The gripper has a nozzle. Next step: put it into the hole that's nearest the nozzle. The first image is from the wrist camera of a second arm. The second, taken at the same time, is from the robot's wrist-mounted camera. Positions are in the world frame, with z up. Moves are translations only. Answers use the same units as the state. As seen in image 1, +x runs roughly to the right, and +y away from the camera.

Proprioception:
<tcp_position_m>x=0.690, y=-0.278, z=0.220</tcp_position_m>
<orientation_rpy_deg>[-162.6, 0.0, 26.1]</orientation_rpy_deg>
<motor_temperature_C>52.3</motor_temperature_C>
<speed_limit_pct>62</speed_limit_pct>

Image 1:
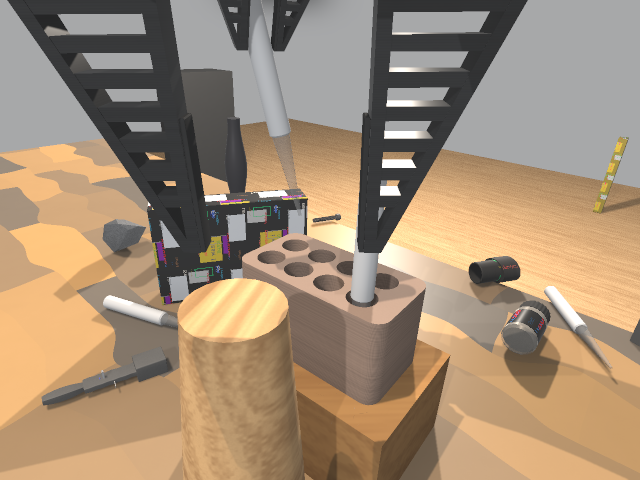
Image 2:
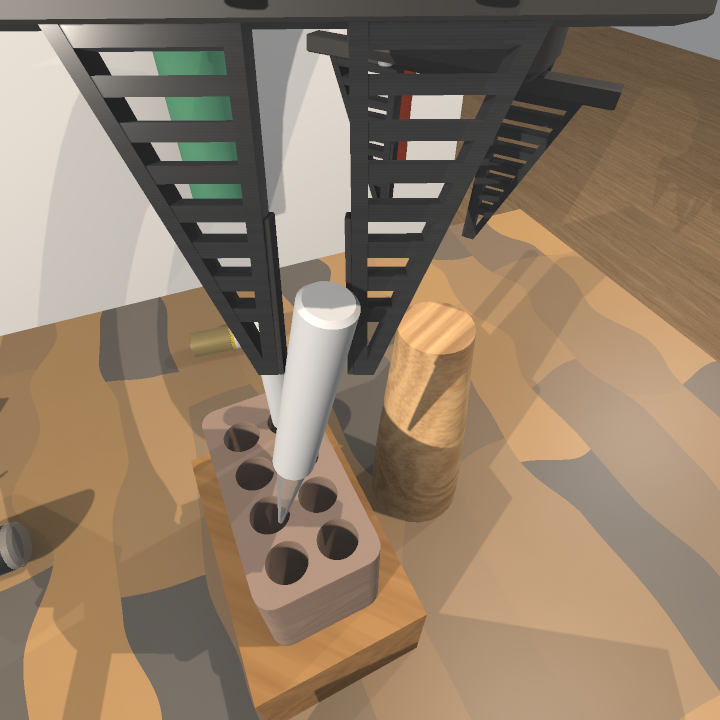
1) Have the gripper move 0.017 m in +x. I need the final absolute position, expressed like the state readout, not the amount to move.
x=0.707, y=-0.278, z=0.220
